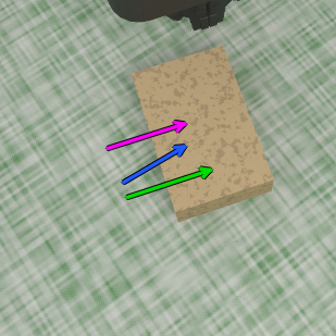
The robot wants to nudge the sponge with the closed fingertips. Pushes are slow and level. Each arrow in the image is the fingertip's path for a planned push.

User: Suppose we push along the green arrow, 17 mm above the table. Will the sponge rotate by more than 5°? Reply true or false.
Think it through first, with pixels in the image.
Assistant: The push goes from (127, 197) to (210, 170).
In the image, it goes mostly right.
The center of mass is at (201, 131).
The push's line passes below the center of mass.
Pushing right, below the center of mass, turns it counterclockwise.
Answer: true
